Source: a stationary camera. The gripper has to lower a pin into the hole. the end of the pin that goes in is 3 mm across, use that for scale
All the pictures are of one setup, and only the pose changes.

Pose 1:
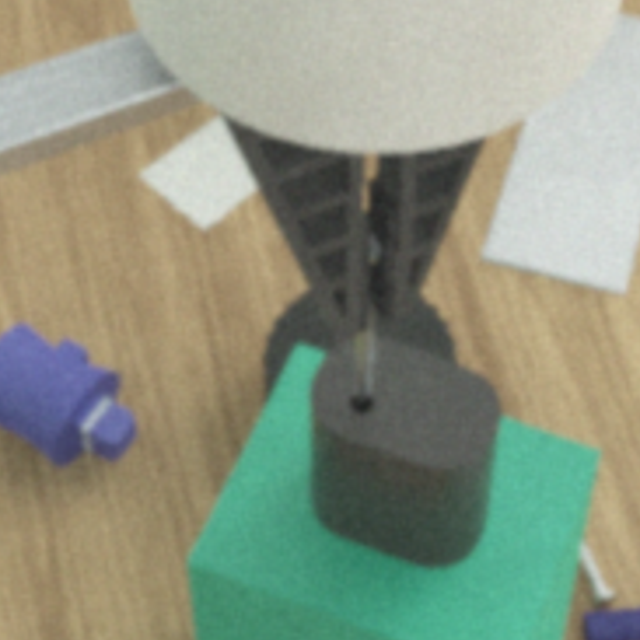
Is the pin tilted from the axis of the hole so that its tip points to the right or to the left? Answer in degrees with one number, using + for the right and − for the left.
0
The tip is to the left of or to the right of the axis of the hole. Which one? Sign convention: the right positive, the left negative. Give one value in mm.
0.0
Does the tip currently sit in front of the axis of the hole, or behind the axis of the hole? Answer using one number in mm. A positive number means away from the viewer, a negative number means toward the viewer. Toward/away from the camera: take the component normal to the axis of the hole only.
0.0
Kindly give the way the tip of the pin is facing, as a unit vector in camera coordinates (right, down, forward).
[-0.06, 0.62, 0.78]

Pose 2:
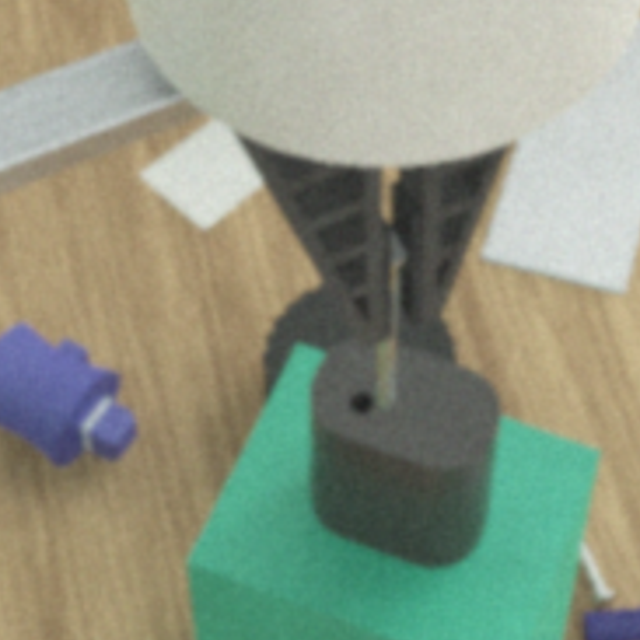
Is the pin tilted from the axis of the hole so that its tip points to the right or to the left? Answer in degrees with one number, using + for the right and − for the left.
0
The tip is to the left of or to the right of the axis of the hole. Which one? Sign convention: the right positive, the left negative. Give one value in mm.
3.9
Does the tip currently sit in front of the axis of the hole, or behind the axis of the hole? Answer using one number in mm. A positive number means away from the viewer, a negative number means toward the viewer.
-7.7
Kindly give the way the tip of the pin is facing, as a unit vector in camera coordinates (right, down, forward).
[-0.06, 0.63, 0.78]

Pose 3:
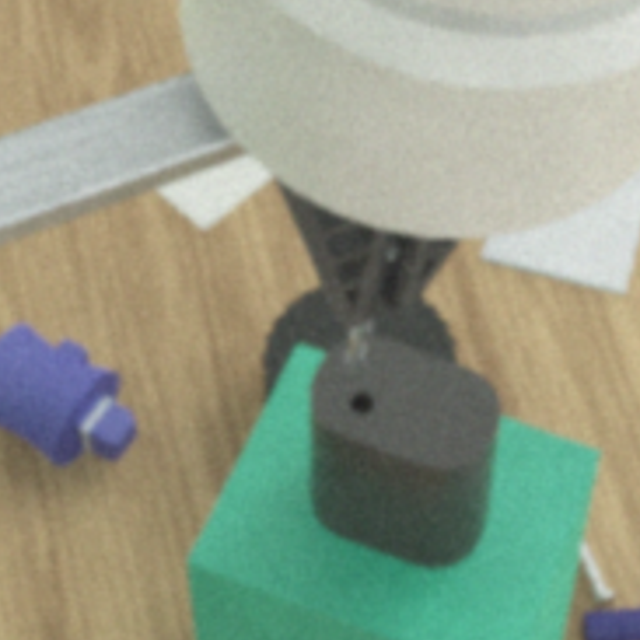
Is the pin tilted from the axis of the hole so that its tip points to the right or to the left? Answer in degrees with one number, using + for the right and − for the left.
-5
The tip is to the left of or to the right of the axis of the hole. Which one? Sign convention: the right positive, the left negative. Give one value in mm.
-2.0
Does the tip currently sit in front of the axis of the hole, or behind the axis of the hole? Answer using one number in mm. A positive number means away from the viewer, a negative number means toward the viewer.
2.4
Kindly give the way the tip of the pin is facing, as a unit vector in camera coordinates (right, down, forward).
[-0.15, 0.50, 0.85]

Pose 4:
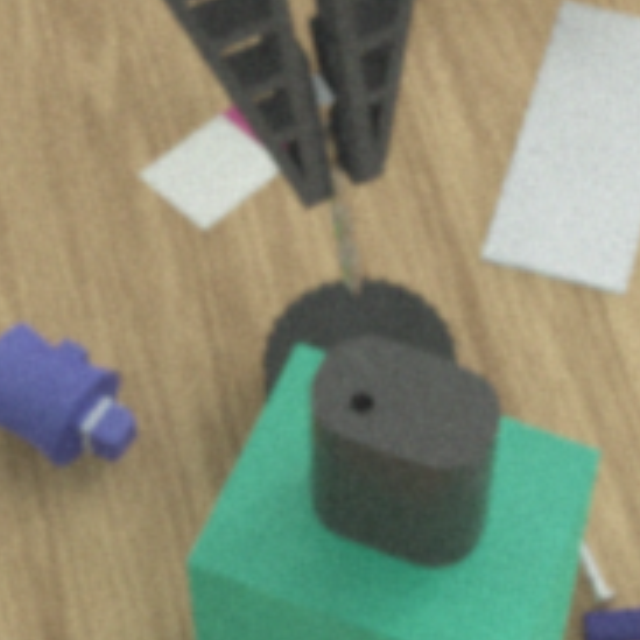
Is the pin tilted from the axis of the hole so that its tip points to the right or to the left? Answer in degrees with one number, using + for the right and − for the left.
7
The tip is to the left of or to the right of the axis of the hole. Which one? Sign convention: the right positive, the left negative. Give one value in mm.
-1.5
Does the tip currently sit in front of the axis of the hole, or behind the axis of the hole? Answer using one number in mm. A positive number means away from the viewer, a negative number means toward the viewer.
0.5
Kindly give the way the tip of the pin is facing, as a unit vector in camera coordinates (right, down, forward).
[0.08, 0.67, 0.74]
